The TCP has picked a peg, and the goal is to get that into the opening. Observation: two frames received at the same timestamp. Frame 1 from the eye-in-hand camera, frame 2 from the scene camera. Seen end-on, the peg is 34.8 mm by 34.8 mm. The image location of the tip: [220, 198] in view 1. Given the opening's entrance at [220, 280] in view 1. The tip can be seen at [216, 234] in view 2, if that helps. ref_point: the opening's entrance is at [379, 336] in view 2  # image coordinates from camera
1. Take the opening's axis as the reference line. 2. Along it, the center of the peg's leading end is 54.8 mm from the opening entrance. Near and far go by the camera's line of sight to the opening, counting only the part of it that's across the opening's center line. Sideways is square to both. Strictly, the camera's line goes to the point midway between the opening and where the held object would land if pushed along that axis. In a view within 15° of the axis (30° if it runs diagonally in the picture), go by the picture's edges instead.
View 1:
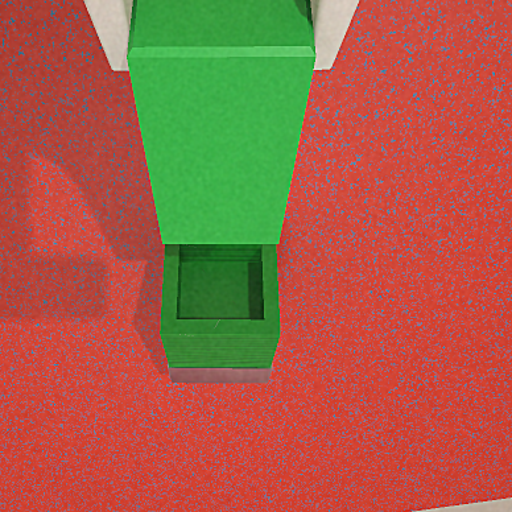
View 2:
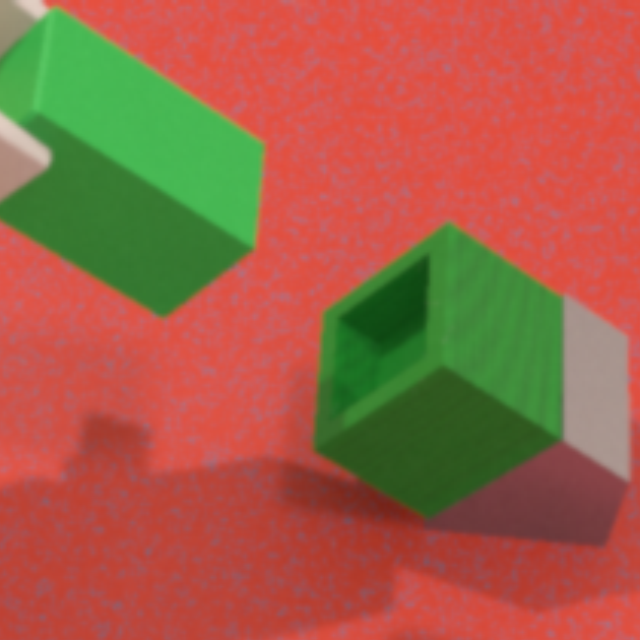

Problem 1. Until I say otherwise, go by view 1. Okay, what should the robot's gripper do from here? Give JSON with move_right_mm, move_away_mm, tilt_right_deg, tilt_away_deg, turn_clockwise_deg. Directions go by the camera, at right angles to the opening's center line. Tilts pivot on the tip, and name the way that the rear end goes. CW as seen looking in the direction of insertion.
{"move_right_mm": 0.0, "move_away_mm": 0.0, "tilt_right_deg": 0, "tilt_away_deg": 0, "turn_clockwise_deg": 0}

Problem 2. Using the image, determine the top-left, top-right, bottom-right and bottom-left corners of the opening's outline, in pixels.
[179, 244], [261, 244], [264, 319], [176, 319]

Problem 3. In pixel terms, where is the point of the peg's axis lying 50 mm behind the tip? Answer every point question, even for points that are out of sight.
[221, 61]

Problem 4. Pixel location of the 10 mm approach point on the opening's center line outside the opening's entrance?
[220, 268]

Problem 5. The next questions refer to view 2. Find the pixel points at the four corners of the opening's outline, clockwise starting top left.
[336, 317], [430, 251], [425, 356], [329, 421]

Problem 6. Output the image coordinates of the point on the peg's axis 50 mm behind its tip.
[56, 132]

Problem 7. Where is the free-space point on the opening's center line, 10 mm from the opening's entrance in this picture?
[351, 318]

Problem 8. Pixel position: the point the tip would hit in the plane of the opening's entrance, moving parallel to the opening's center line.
[379, 336]

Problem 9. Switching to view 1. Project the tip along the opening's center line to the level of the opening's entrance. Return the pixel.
[220, 280]
